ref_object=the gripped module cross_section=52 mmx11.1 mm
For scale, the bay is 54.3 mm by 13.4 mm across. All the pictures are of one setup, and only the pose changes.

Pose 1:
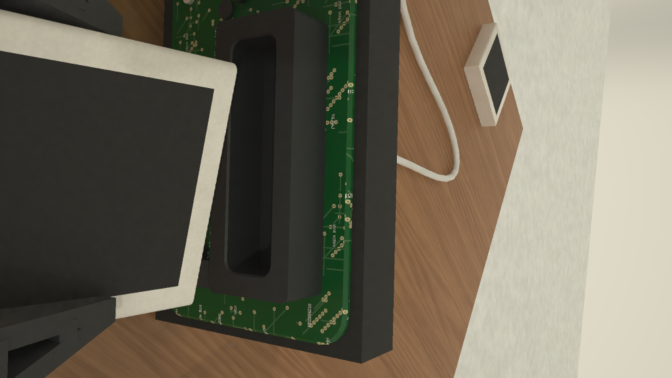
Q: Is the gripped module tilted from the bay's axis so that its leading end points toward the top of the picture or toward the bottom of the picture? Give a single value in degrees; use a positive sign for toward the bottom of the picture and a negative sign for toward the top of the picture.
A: -2
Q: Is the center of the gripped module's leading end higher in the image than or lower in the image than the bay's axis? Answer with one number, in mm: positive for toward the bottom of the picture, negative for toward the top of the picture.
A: 7.0
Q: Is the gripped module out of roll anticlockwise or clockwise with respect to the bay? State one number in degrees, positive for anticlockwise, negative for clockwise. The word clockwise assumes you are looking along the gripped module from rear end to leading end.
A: -16
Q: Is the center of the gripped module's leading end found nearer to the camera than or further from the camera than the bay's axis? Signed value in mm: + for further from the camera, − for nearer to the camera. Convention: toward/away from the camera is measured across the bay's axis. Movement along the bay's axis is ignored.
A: 1.9
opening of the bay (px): [249, 155]
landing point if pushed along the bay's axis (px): [241, 185]
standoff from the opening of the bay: 12.8 mm

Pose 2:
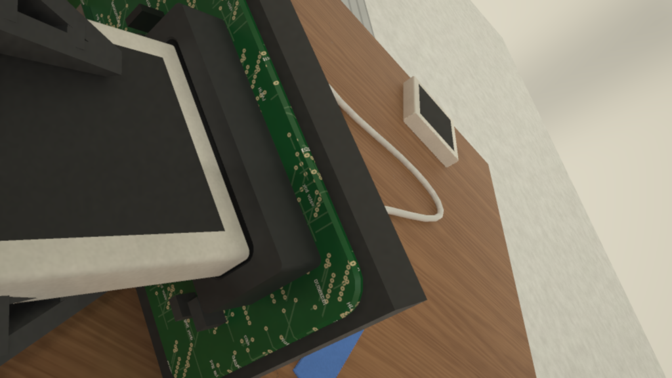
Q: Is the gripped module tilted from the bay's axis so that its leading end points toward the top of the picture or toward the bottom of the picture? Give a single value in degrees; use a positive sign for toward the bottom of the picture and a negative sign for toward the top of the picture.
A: 0
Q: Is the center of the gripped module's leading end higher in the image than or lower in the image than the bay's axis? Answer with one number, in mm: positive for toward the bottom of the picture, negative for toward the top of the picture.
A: 0.5
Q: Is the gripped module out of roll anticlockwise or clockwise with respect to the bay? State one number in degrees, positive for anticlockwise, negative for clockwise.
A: 0
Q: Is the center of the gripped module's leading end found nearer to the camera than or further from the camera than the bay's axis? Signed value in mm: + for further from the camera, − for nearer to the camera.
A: -1.1
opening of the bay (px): [191, 153]
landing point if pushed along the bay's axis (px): [195, 155]
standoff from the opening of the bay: 0.2 mm

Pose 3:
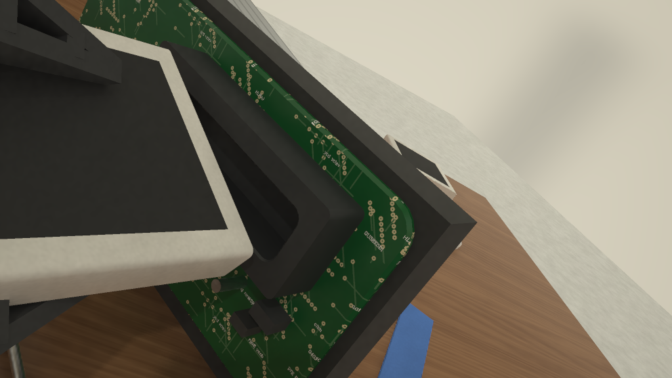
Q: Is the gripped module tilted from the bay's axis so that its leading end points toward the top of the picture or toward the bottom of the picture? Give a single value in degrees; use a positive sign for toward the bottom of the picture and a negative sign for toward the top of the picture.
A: 0
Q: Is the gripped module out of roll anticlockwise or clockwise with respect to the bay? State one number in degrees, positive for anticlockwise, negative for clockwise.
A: -19
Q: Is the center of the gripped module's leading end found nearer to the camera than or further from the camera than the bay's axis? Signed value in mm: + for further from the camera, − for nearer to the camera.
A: -0.6
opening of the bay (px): [212, 159]
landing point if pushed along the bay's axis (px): [214, 159]
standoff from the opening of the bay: 5.8 mm

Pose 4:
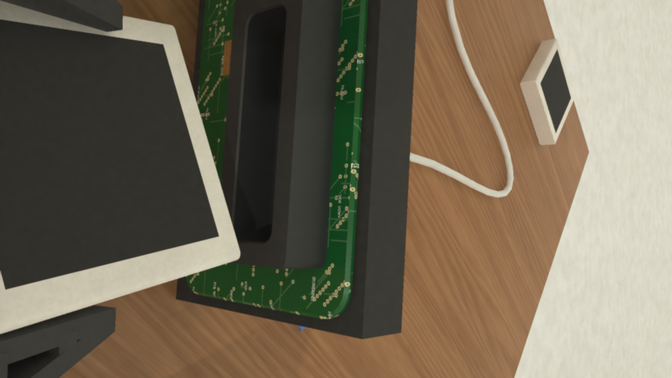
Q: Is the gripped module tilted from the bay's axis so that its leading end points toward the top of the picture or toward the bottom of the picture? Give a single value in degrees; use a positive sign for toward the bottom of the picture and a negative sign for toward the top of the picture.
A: -9
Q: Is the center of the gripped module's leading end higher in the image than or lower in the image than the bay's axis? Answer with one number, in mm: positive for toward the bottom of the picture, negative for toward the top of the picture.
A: 8.2
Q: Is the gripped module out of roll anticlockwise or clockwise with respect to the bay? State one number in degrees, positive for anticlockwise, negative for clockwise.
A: 16
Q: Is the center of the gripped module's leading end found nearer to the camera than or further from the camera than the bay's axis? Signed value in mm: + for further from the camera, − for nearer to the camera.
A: 2.4
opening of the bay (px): [258, 123]
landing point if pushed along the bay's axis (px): [244, 157]
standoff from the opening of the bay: 14.9 mm

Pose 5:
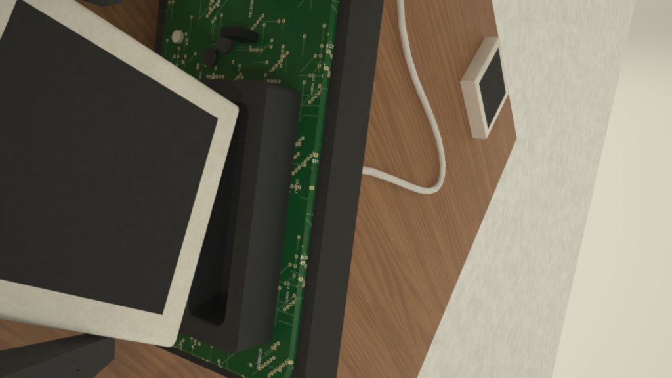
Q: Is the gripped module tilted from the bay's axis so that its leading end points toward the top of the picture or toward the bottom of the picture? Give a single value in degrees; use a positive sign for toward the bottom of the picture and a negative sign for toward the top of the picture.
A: 19
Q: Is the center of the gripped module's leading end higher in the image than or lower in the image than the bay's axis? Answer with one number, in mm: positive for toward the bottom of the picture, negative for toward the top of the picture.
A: 1.4
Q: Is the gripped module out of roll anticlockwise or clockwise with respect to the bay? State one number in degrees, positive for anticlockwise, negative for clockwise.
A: 7
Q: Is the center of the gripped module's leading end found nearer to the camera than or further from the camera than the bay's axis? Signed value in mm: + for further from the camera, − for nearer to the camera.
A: -10.2
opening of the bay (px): [215, 212]
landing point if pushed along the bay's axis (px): [246, 217]
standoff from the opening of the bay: 16.5 mm

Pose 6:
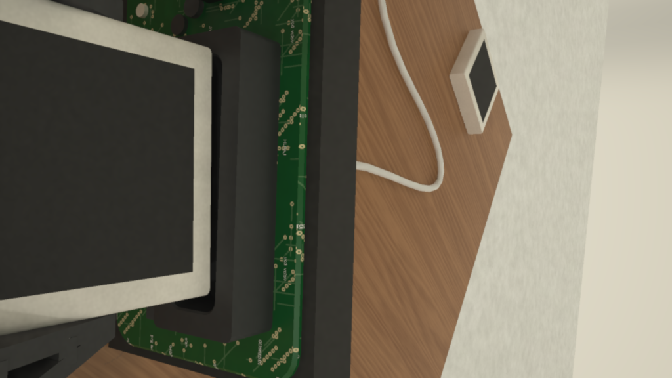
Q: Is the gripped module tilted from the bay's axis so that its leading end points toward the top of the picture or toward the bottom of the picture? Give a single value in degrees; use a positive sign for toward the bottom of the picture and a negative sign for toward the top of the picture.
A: -1
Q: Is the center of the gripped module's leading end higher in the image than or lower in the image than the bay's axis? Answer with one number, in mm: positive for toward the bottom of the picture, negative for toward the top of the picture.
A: -2.6
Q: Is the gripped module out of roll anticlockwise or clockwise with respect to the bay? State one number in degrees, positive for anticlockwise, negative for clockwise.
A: 1
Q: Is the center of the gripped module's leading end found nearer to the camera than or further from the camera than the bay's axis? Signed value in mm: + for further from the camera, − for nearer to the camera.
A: 0.0
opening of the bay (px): [194, 183]
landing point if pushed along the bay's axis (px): [195, 171]
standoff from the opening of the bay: 0.6 mm

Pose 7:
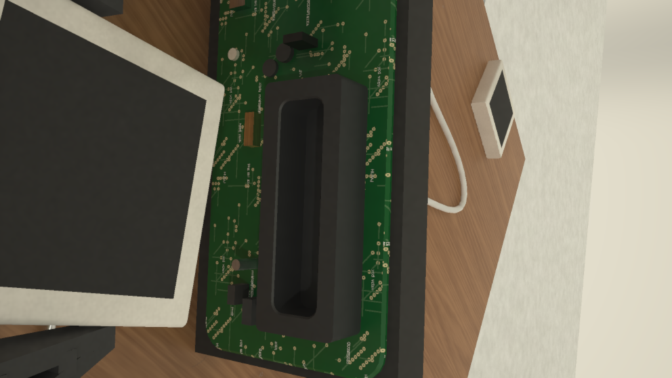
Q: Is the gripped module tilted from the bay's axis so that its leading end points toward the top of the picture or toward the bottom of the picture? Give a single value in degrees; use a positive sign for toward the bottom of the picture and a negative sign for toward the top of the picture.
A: 9
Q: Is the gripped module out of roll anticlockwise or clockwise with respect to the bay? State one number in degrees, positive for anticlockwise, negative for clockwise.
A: 0
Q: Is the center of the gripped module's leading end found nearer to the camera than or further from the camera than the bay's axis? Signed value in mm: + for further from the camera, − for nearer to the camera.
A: 6.8
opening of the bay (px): [297, 206]
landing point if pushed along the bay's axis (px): [276, 205]
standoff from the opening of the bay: 29.5 mm

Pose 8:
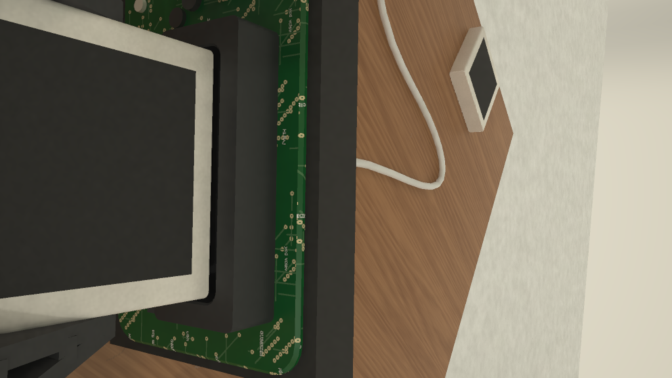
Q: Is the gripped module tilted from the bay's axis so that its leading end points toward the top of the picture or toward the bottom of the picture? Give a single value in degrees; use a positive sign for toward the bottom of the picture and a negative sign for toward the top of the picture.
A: 0
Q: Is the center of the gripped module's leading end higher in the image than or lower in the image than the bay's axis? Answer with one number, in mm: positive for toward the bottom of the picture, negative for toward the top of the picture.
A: 0.0
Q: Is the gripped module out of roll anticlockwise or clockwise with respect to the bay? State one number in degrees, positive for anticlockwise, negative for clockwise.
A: 0
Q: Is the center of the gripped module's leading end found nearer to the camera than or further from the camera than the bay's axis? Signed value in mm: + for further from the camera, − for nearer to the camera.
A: 0.0
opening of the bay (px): [194, 174]
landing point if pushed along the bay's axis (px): [194, 174]
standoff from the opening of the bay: 0.1 mm
